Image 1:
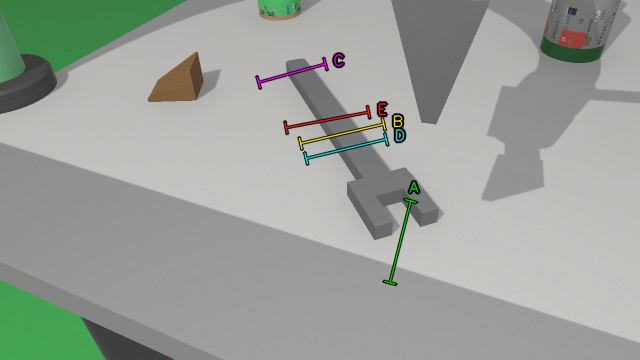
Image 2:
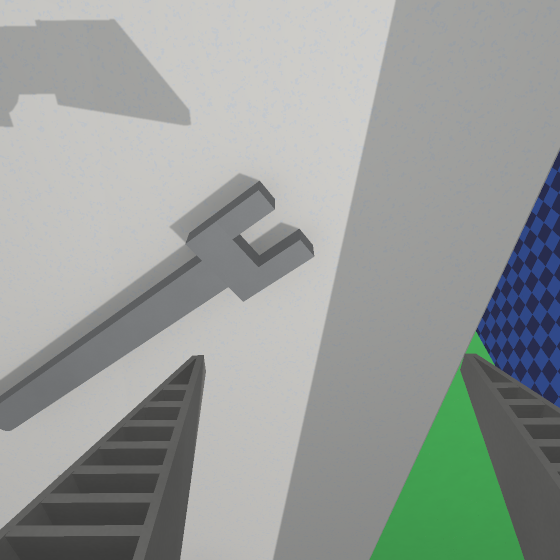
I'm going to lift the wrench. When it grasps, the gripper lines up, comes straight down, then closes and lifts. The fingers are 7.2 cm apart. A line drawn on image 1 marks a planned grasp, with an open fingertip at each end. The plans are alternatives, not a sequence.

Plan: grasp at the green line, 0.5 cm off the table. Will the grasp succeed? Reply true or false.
false

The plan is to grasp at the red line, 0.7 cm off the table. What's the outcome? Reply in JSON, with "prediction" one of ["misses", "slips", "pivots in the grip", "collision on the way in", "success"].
{"prediction": "success"}

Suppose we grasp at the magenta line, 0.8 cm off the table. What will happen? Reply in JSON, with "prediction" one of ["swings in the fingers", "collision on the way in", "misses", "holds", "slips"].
{"prediction": "swings in the fingers"}
